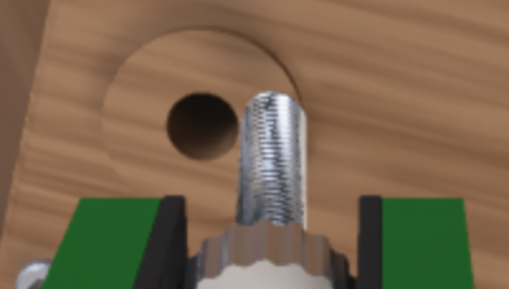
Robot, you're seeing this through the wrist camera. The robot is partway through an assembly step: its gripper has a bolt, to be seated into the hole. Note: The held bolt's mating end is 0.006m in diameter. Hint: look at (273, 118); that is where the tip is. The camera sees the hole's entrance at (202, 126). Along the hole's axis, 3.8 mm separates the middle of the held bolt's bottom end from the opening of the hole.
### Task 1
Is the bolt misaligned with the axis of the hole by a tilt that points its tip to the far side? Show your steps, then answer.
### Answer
Tip at (273, 118)
20 mm back along its center line: (269, 230)
If it were straight, that would be at (259, 199)
The difference has a component of 29.6 px to the far side
At about 11.1 px/mm, that's 29.6 / 11.1 = 2.7 mm
Its back end leans asin(2.7 / 20) = 8° that way, so its tip points to the near side
Final answer: no

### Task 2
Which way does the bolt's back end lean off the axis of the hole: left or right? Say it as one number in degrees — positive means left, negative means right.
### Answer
-4

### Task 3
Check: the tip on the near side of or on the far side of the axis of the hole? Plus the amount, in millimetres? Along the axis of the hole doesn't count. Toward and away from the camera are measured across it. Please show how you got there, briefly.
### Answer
Tip at (273, 118), hole at (202, 126)
Gap along the axis ≈ 3.8 mm
Pushed straight in, it lands at (276, 104)
Its miss has a component of 38.2 px to the near side
Scale that way ≈ 9.76 px/mm
Offset = 38.2 / 9.76 = 3.9 mm
Final answer: near side, 3.9 mm

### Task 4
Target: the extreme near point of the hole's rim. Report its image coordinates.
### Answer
(210, 93)

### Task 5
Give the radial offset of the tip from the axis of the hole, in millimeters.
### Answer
7.5 mm
